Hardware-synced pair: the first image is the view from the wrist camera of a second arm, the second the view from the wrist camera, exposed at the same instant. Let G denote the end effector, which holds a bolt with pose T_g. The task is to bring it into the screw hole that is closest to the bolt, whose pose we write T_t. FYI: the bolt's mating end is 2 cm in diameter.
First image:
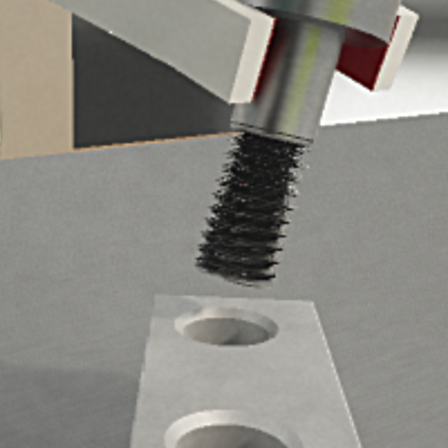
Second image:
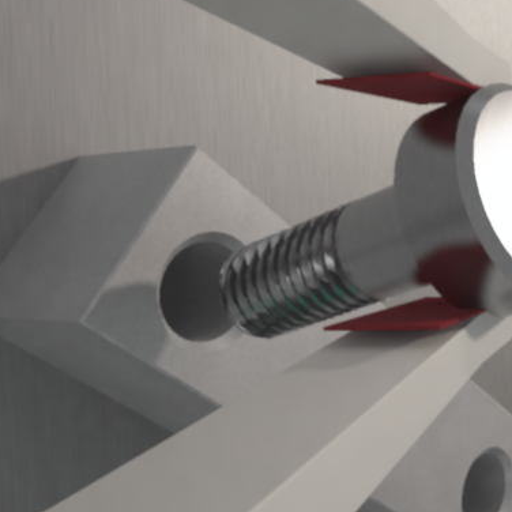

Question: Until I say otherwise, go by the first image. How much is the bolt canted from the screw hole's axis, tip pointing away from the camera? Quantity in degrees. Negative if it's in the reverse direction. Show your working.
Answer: If it were straight, the bolt would be seen about 71° from end-on
It's seen about 81° from end-on
Its back end leans 81 - 71 = 10° away from the camera, so its tip points towards the camera
So: -10
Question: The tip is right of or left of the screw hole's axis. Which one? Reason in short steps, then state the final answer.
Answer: Tip at x=233, y=276, screw hole at x=226, y=325
Gap along the axis ≈ 13.0 mm
Pushed straight in, it lands at x=229, y=327
Its miss has a component of 3.9 px right
Scale that way ≈ 4.21 px/mm
Offset = 3.9 / 4.21 = 0.9 mm
So: right
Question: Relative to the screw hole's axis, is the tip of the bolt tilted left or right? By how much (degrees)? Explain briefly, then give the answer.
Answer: Tip at x=233, y=276
50 mm back along its center line: x=291, y=61
If it were straight, that would be at x=246, y=55
The difference has a component of 46.9 px right
At about 4.66 px/mm, that's 46.9 / 4.66 = 10.1 mm
Its back end leans asin(10.1 / 50) = 12° that way, so its tip points left
So: left, 12°
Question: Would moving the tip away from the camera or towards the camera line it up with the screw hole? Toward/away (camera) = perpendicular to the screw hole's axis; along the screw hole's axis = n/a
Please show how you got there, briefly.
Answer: The first image: tip at x=233, y=276, screw hole at x=226, y=325
The second image: tip at x=259, y=291, screw hole at x=211, y=291
Let g be the gap along the axis, d the offset away from the first image's camera, and s the offset to the right in the first image
s ≈ 0.9 mm
In the first image it looks 11.6 mm out along the axis: 0.93 g + 0.37 d = 11.6
In the second image it looks 8.9 mm out along the axis: 0.6 g - 0.68 d + 0.42 s = 8.9
Solving: g = 12.9 mm, d = -1.1 mm
So: away
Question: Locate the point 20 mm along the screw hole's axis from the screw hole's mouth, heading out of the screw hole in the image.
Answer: x=230, y=246
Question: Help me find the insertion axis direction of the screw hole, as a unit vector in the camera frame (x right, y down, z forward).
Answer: [0.00, 0.94, 0.35]
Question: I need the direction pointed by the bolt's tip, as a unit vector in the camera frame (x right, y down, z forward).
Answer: [-0.23, 0.95, 0.22]
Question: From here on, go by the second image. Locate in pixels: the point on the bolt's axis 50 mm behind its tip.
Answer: x=442, y=223
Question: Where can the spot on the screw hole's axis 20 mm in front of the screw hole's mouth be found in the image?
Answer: x=277, y=293
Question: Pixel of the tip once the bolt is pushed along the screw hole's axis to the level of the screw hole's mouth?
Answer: x=217, y=290
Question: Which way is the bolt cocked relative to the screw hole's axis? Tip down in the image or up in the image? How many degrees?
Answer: down, 15°
